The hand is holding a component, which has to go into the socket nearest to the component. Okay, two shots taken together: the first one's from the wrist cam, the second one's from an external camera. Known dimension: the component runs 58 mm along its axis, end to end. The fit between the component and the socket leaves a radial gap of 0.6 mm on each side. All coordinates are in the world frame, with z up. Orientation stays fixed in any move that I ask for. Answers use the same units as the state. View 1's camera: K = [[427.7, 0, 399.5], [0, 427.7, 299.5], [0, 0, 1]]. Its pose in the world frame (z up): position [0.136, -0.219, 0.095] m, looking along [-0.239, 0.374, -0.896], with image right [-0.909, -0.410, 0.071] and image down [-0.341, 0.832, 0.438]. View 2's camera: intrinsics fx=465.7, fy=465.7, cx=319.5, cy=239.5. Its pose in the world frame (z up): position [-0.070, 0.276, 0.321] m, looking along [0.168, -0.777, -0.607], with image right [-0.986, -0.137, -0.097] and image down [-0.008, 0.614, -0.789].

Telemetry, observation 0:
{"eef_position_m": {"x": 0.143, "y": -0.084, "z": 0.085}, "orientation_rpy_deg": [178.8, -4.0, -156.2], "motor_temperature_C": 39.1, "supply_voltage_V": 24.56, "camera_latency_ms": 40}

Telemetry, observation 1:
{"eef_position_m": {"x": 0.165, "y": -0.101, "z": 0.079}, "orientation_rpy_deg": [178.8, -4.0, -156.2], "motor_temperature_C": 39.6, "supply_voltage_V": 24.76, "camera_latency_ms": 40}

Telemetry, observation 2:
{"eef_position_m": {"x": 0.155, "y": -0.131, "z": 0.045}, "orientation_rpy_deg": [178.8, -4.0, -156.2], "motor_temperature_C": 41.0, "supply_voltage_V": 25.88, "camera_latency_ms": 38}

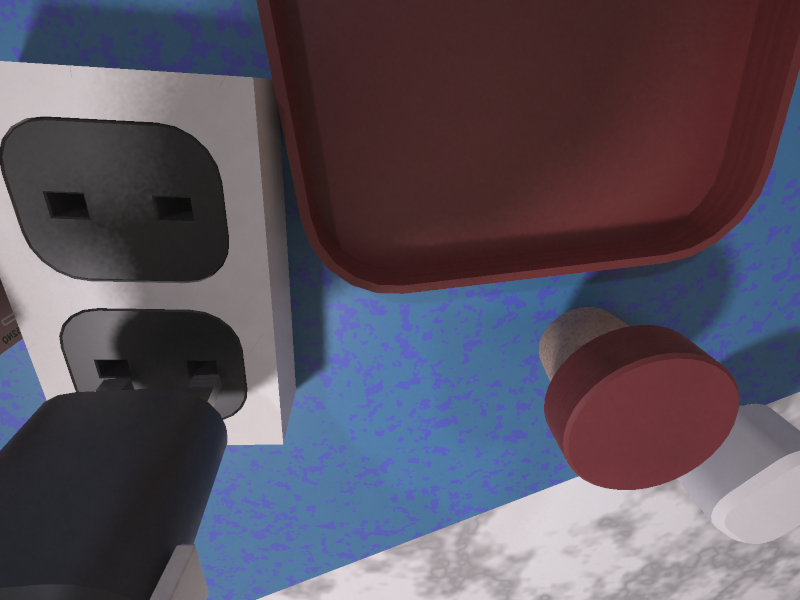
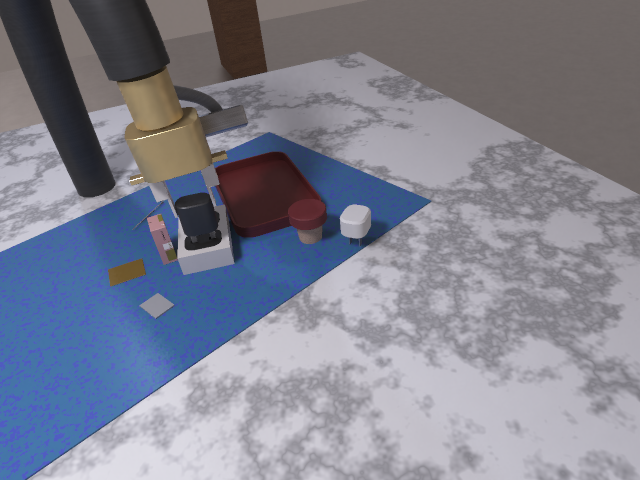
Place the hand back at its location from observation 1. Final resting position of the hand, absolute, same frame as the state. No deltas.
{"x": 0.165, "y": -0.101, "z": 0.079}
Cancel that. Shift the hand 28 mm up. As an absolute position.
{"x": 0.155, "y": -0.131, "z": 0.073}
